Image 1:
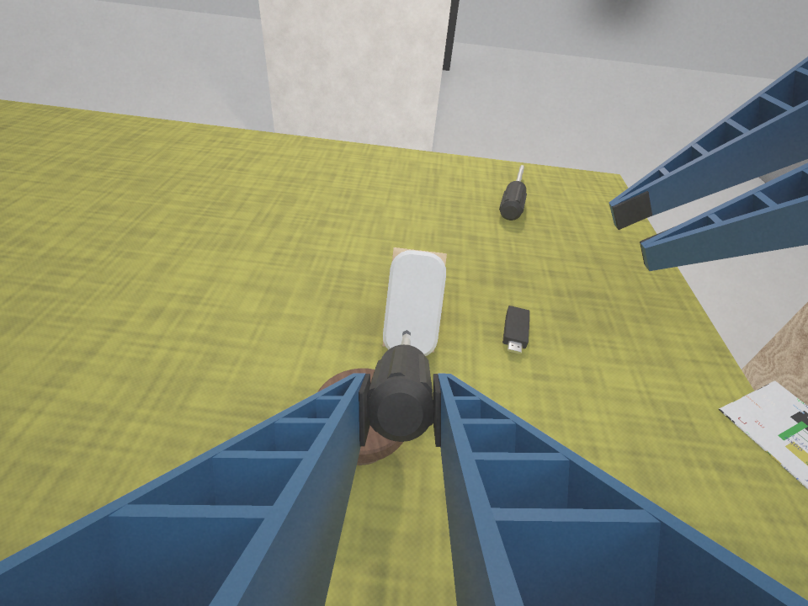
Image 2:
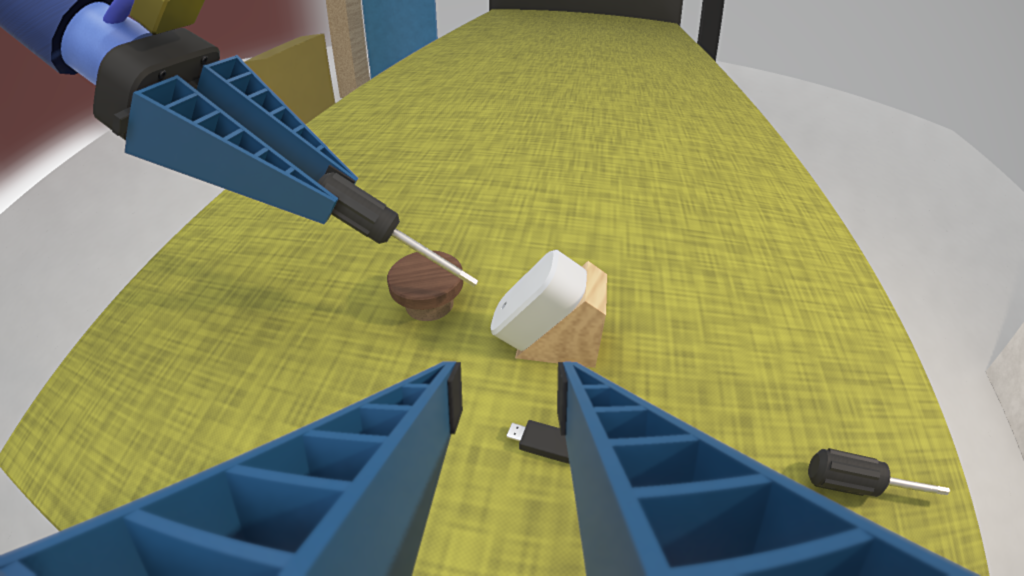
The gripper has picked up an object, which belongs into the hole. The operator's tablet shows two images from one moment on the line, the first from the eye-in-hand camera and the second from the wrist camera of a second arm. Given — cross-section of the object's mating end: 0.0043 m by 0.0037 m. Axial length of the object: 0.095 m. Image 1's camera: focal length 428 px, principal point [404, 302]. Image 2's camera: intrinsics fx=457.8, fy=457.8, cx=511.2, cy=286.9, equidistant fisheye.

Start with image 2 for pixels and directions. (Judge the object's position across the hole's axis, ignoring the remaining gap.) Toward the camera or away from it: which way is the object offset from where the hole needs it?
Toward

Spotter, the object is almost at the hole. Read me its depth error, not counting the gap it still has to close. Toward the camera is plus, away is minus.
+1.8 mm

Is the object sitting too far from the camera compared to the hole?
No

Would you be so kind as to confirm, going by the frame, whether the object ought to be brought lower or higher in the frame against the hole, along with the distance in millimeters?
Lower, 1.9 mm

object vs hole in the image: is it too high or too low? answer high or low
high

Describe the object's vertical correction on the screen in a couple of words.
Move it down
